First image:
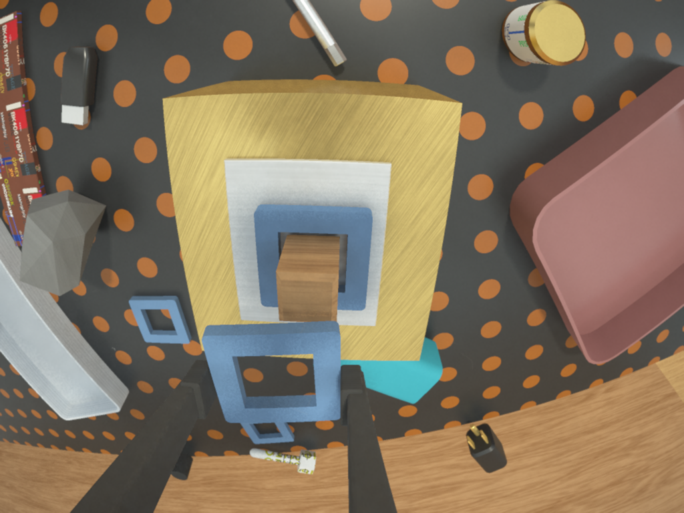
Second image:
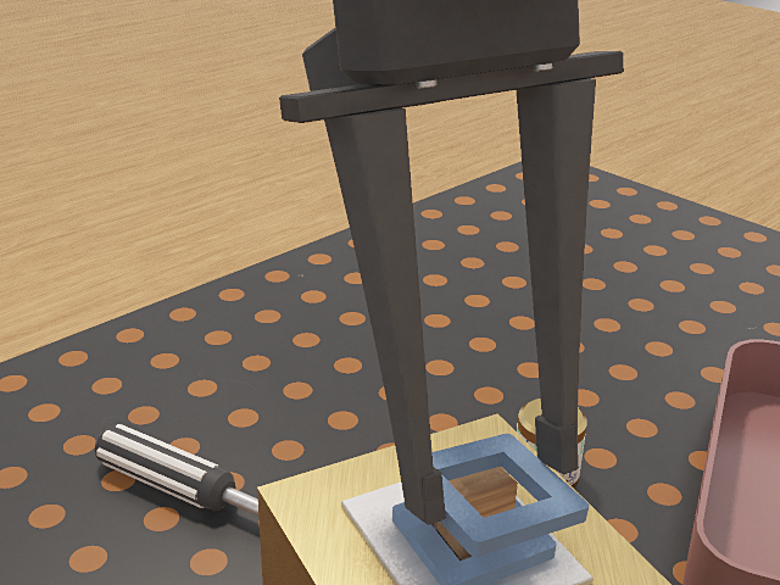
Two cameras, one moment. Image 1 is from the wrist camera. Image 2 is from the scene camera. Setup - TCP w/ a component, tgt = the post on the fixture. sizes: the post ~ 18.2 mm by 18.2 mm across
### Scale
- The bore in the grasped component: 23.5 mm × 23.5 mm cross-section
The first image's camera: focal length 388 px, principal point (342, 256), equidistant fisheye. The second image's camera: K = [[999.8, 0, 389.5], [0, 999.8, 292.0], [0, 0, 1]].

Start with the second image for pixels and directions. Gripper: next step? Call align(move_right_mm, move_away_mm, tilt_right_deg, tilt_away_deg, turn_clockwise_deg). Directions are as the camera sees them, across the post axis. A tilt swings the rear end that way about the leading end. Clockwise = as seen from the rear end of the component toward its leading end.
align(-4.9, 22.8, -4, -4, 2)
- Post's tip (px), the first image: (306, 302)
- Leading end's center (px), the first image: (277, 371)
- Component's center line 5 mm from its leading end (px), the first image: (276, 383)
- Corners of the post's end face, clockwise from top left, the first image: (281, 280), (332, 282), (331, 322), (283, 320)
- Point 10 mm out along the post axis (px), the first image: (303, 323)
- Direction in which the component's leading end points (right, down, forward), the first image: [-0.09, -0.47, 0.88]
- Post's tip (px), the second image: (477, 469)
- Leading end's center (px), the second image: (491, 498)
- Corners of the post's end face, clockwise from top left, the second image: (444, 462), (484, 449), (510, 476), (469, 490)
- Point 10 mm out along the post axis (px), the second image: (479, 443)
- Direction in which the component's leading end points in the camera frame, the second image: [-0.10, 0.90, 0.43]
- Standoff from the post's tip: 9 mm
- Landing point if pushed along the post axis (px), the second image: (489, 521)
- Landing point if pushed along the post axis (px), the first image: (280, 352)

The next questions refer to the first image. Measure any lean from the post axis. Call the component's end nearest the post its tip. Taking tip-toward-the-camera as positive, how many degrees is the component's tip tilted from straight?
-2 degrees

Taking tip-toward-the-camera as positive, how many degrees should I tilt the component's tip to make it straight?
2 degrees

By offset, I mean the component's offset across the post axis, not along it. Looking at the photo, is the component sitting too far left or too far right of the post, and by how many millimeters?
Too far left, 5 mm

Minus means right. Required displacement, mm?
-5 mm
